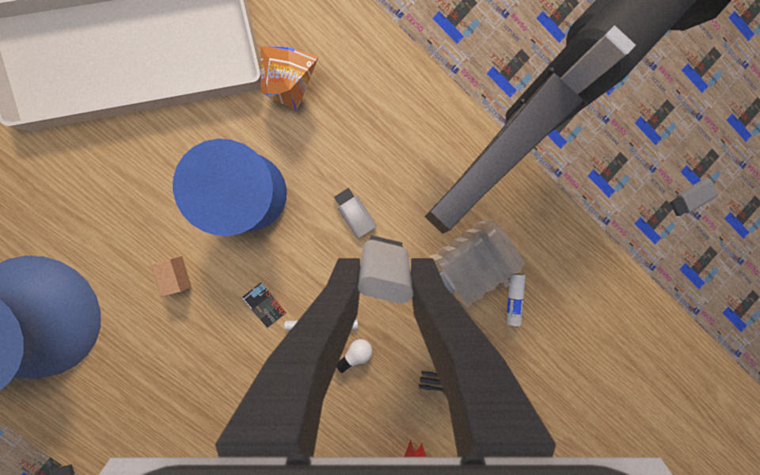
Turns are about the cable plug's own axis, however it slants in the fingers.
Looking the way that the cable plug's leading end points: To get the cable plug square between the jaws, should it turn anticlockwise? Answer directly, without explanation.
Yes
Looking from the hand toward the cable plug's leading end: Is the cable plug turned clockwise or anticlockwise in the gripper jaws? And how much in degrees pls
Clockwise, 15°
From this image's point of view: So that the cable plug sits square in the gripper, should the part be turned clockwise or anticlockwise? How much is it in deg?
Anticlockwise, 15°
